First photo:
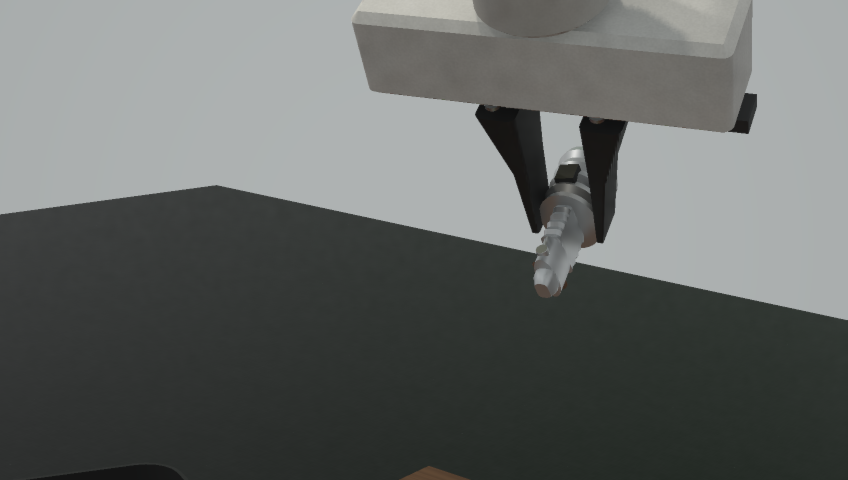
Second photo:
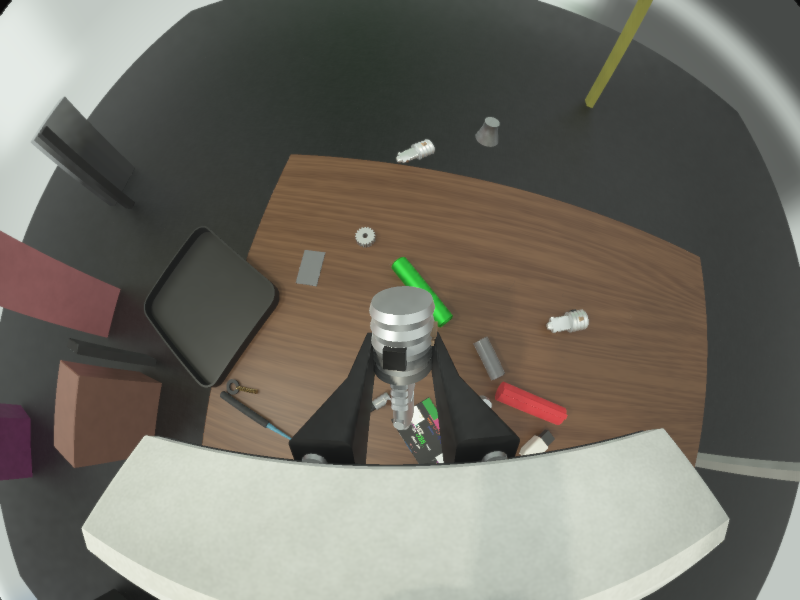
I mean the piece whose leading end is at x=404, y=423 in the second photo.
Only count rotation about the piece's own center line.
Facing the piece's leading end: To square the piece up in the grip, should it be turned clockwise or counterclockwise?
clockwise

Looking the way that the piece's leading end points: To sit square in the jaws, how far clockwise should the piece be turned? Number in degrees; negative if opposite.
-11.5

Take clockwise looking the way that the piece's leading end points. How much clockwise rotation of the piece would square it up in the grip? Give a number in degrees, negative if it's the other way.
-11.5

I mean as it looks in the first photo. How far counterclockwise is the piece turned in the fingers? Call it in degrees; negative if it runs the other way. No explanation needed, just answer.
11.5
